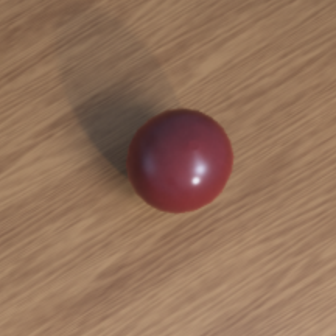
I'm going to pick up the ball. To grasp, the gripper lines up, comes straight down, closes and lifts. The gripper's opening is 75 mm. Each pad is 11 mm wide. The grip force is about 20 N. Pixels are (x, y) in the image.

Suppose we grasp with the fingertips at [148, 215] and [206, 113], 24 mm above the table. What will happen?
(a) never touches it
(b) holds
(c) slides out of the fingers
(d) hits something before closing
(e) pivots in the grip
b
